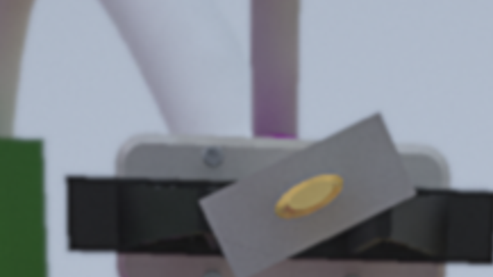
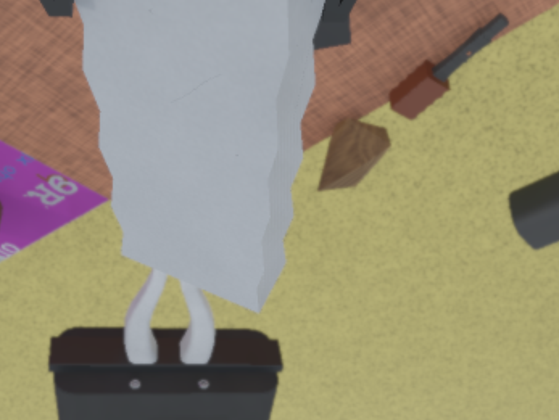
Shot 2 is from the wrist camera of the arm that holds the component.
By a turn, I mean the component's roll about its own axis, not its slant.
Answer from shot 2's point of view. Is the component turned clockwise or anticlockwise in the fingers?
clockwise

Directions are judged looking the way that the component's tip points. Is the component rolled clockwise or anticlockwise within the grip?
clockwise

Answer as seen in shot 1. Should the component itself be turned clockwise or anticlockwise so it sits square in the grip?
clockwise

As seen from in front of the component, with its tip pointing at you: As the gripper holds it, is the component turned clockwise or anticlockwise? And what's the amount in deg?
27° anticlockwise
